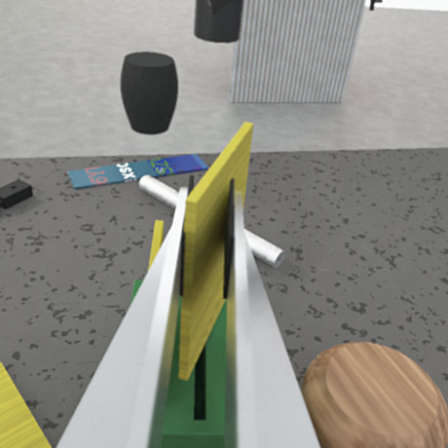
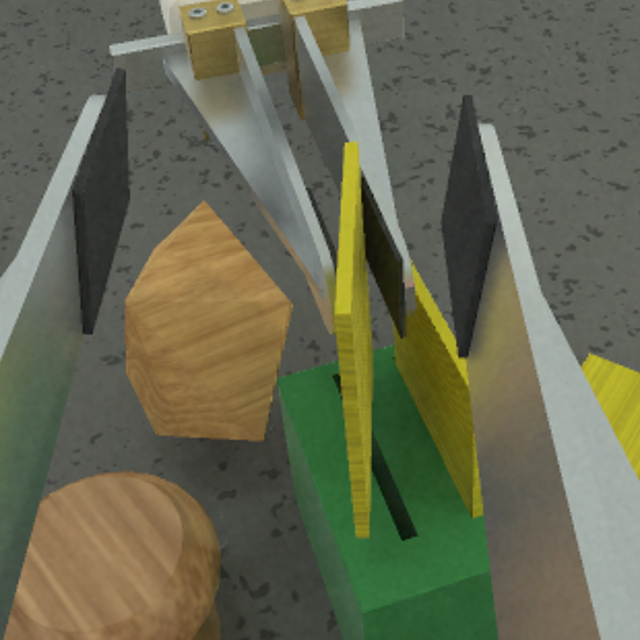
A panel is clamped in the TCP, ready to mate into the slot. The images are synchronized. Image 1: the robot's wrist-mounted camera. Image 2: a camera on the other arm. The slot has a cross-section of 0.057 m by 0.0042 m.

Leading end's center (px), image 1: (210, 323)
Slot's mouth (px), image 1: (200, 354)
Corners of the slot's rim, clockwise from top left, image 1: (196, 302), (205, 303), (206, 420), (193, 420)
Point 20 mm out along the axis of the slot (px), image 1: (203, 318)
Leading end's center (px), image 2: (365, 440)
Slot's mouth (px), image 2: (371, 449)
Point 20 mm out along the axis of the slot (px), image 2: (367, 399)
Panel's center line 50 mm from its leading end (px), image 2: (353, 296)
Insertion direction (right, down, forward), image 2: [0.07, 0.78, 0.62]
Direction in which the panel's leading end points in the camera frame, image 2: [0.07, 0.78, 0.62]
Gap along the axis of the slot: 11.4 mm
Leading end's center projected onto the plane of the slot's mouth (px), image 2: (367, 469)
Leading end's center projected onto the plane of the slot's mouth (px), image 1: (208, 343)
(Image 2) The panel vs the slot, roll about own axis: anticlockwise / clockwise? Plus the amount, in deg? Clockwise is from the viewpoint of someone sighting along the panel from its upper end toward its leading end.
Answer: Clockwise, 19.8 degrees
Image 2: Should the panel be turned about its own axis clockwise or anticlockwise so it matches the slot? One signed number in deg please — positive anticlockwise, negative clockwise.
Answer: 19.8
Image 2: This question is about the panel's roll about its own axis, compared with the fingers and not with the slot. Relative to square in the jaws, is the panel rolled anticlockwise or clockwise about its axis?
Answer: Clockwise
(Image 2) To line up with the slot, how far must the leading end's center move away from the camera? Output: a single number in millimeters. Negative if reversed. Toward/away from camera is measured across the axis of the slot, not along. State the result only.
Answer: 6.1
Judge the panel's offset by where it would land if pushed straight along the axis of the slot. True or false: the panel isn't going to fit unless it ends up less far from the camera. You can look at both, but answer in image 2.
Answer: False
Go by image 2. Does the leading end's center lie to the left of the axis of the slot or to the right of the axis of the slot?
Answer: Left
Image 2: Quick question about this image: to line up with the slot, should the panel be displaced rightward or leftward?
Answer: It should be displaced rightward.
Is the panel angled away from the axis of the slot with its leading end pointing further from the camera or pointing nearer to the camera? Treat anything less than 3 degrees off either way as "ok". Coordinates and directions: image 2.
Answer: ok
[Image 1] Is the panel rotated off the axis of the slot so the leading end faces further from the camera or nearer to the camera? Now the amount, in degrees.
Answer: Further, 0.1 degrees
